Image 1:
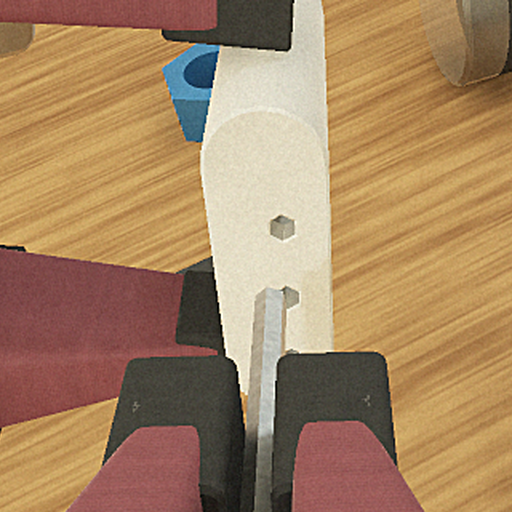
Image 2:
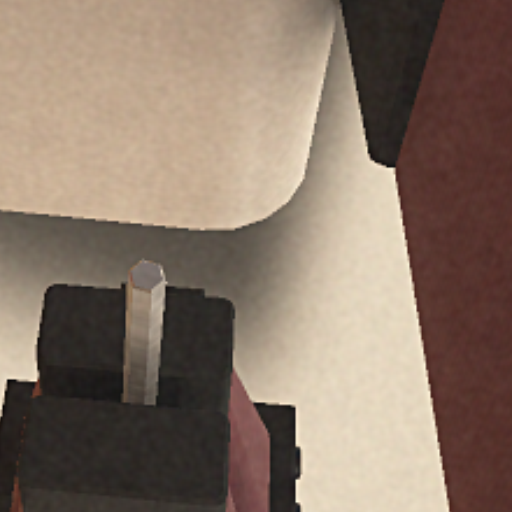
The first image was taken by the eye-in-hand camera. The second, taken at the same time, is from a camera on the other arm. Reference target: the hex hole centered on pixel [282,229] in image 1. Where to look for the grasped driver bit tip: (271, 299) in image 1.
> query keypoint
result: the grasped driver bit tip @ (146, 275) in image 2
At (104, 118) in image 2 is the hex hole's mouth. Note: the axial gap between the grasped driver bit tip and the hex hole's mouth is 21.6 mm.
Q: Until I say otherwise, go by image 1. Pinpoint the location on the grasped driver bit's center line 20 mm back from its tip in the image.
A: (264, 422)
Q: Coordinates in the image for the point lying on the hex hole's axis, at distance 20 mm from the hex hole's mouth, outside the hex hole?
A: (278, 321)
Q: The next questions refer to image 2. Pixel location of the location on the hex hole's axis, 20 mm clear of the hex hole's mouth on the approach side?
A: (102, 255)
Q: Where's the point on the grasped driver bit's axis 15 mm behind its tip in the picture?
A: (141, 355)
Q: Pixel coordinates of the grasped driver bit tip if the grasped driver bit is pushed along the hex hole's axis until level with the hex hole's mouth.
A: (156, 128)
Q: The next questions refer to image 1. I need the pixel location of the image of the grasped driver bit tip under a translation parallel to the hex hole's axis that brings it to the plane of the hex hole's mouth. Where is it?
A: (275, 199)
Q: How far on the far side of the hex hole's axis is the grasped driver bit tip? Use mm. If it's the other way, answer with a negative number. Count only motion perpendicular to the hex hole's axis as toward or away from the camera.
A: -4
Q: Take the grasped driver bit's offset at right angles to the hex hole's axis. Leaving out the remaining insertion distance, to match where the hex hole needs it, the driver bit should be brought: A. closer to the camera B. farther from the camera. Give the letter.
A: B
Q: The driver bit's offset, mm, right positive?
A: -1 mm
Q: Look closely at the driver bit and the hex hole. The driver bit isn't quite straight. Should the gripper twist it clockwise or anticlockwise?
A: clockwise
